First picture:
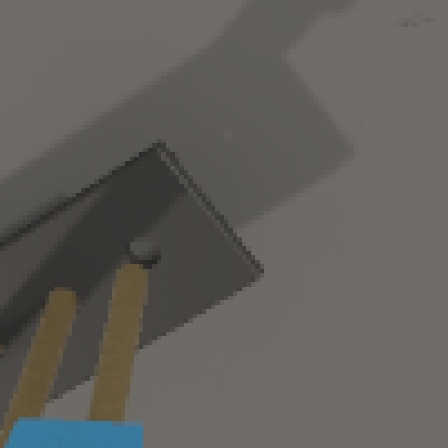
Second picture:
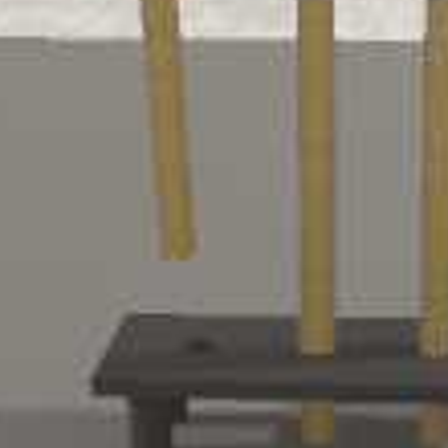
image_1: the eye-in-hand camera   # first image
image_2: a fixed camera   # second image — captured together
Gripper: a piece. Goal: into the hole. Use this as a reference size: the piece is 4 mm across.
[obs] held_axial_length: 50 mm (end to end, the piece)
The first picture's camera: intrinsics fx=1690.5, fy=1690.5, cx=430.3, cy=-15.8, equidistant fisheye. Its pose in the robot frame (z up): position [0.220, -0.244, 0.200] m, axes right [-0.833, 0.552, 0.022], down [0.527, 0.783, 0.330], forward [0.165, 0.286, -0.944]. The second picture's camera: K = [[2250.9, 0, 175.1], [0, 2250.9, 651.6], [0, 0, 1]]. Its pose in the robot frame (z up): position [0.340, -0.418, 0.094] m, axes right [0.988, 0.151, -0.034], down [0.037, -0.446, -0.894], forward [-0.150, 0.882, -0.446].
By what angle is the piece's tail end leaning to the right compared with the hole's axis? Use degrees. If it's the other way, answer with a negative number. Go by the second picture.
-2.4
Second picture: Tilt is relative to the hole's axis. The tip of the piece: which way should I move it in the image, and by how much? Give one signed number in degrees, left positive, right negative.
2.4°
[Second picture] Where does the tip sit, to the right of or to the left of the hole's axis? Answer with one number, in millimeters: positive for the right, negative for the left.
-2
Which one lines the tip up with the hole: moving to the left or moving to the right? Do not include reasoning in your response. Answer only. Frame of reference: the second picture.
right
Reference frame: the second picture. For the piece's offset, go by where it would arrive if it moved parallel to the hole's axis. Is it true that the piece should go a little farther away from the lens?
Yes
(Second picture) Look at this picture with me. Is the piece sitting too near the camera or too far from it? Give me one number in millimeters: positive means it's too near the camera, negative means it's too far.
+2 mm
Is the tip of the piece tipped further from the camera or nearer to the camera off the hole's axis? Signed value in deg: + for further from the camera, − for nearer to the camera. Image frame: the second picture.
-1.2
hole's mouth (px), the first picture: (143, 253)
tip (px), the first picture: (132, 277)
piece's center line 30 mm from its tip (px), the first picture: (107, 412)
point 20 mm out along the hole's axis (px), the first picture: (121, 334)
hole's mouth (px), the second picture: (200, 345)
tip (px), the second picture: (178, 254)
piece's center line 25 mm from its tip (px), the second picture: (160, 24)
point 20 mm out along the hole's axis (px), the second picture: (194, 171)
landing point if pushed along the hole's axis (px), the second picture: (181, 351)
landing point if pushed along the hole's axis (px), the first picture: (144, 234)
